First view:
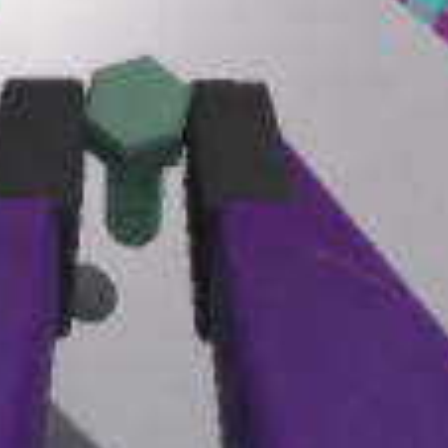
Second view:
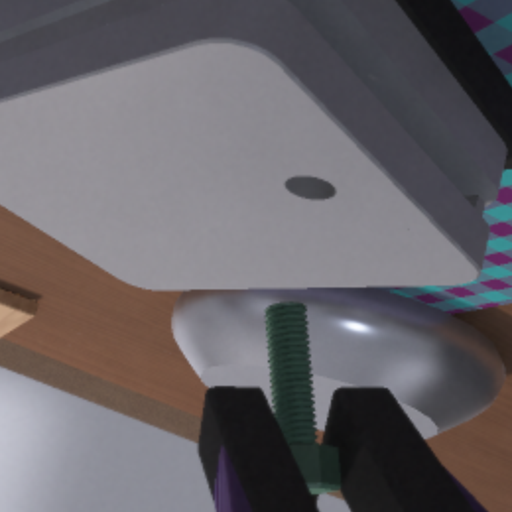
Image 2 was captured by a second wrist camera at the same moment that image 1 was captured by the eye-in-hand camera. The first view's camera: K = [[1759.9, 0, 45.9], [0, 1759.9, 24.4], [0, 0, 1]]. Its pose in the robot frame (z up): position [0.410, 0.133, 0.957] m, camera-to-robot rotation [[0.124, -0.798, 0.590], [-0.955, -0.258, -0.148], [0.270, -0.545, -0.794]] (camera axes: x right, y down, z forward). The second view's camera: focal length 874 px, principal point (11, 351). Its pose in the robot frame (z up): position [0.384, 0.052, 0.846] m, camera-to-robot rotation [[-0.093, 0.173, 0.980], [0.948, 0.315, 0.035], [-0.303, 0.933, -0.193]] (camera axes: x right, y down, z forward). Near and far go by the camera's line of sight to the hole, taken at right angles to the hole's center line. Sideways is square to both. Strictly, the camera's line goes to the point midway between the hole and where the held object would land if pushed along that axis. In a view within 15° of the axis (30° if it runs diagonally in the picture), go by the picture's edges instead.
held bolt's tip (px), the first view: (133, 223)
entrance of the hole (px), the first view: (85, 293)
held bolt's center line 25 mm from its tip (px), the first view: (136, 107)
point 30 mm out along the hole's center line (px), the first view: (172, 165)
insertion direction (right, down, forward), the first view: [-0.27, 0.54, 0.79]
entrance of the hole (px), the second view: (310, 188)
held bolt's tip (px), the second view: (285, 307)
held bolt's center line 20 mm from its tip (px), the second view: (296, 445)
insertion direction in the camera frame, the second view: [0.30, -0.93, 0.19]
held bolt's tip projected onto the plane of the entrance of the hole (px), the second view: (317, 186)
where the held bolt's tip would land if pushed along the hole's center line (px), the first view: (80, 301)

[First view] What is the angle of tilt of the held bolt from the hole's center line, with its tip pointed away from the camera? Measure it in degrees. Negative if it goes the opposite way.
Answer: 12

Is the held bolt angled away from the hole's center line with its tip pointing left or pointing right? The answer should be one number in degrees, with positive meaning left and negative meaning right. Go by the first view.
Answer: -13

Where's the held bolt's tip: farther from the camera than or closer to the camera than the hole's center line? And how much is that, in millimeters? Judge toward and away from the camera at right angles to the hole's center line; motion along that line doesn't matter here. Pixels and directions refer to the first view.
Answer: closer, 1 mm

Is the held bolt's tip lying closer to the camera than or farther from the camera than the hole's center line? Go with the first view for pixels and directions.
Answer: closer
